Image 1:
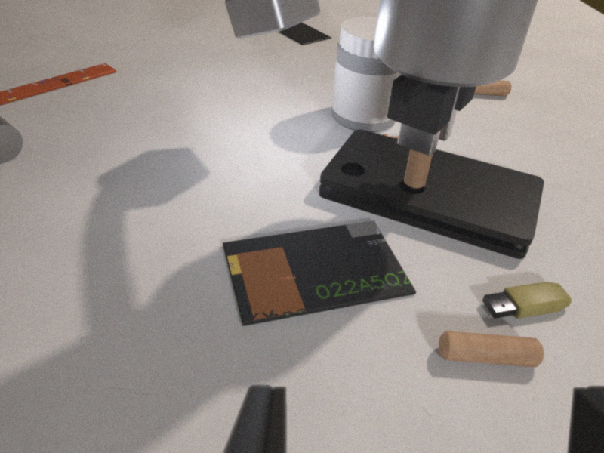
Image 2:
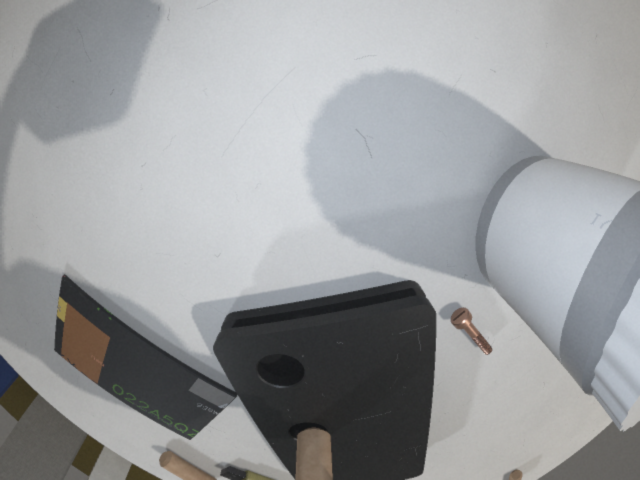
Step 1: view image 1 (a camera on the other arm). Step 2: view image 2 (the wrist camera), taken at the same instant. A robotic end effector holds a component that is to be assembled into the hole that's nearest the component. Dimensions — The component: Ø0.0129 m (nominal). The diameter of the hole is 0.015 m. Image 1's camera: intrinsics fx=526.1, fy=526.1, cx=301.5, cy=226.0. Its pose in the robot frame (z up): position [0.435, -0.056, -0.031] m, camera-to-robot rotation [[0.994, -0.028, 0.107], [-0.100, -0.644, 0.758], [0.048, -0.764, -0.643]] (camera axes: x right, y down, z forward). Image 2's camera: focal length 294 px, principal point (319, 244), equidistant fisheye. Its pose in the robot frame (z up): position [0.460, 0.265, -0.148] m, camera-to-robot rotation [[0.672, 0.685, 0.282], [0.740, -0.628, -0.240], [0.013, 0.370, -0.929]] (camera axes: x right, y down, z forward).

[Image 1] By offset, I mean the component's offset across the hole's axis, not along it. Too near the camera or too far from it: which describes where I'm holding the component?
Too far from it.

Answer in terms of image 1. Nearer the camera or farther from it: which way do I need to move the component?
Nearer the camera.
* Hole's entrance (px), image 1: (412, 186)
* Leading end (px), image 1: (414, 184)
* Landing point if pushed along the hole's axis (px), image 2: (313, 433)
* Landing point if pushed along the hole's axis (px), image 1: (414, 184)
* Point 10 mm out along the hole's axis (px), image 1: (415, 172)
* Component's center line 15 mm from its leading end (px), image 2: (313, 465)
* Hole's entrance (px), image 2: (308, 432)
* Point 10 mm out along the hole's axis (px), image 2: (307, 454)
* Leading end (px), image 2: (313, 433)

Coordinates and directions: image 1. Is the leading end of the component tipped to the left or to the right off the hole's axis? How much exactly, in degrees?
0.0°
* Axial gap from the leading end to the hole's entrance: 0 mm
